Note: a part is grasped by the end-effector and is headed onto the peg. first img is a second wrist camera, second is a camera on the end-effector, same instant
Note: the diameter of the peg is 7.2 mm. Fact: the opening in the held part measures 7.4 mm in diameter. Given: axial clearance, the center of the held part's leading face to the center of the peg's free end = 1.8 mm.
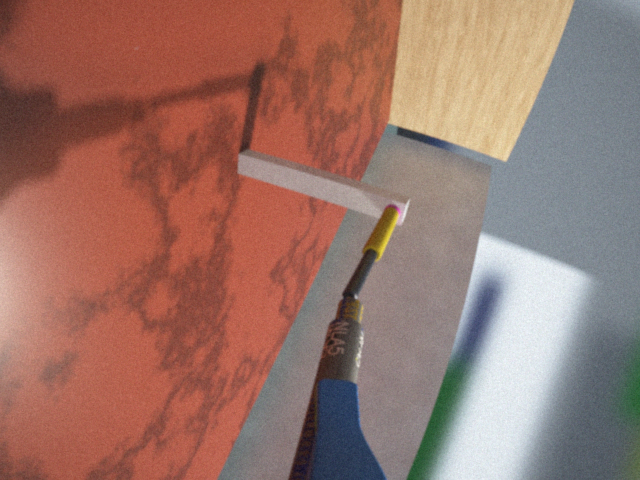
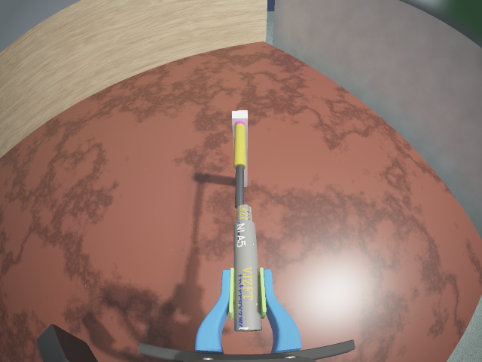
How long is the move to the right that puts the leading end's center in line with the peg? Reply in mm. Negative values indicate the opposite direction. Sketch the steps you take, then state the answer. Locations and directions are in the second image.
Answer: Leading end at [243, 208], peg at [239, 208]
Gap along the axis ≈ 1.8 mm
Pushed straight on, it lands at [243, 206]
Its miss has a component of 4.2 px to the right
Scale that way ≈ 1.31 px/mm
Offset = 4.2 / 1.31 = 3.2 mm
Final answer: -3.2
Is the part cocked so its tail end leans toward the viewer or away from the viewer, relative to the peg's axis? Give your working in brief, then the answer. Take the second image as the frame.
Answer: If it were straight, the part would be seen about 64° from end-on
It's seen about 53° from end-on
Its tail end leans 64 - 53 = 11° toward the viewer, so its leading end points away from the viewer
Final answer: toward
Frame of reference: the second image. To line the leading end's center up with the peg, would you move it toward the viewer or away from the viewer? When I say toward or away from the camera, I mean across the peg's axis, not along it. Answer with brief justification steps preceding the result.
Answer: The second image: leading end at [243, 208], peg at [239, 208]
The first image: leading end at [350, 305], peg at [349, 296]
Let g be the gap along the axis, d the offset away from the second image's camera, and s the offset to the right in the second image
s ≈ 3.2 mm
In the second image it looks 0.6 mm out along the axis: 0.89 g + 0.45 d - 0.01 s = 0.6
In the first image it looks 2.6 mm across the axis (right is positive): -0.99 d + 0.14 s = 2.6
Solving: g = 1.8 mm, d = -2.2 mm
Final answer: away
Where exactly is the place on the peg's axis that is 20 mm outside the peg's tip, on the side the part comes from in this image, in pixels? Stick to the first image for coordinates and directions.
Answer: [334, 325]
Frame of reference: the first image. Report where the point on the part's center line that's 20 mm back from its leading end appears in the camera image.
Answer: [344, 338]
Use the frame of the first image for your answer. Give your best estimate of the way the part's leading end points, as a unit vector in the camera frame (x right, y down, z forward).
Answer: [0.19, -0.54, 0.82]
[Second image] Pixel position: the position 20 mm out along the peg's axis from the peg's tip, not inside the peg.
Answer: [239, 232]
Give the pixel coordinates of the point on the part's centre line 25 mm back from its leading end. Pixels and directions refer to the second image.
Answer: [244, 237]
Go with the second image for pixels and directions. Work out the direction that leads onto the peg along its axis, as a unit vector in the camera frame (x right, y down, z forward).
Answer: [0.00, -0.83, 0.56]
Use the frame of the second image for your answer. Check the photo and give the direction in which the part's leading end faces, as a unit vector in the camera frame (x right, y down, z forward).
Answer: [-0.02, -0.71, 0.71]
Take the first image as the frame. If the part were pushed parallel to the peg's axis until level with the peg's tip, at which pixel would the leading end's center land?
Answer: [351, 303]
